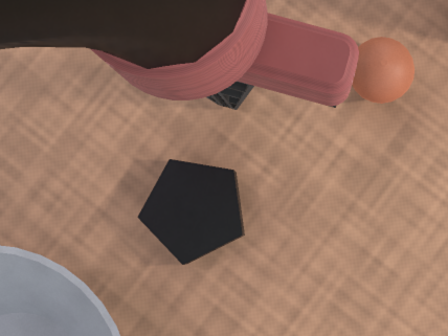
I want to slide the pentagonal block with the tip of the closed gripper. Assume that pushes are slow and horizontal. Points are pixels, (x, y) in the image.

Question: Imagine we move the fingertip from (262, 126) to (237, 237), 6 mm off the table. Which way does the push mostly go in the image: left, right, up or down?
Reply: down

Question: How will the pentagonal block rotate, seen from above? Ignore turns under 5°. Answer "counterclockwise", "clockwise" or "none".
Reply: clockwise
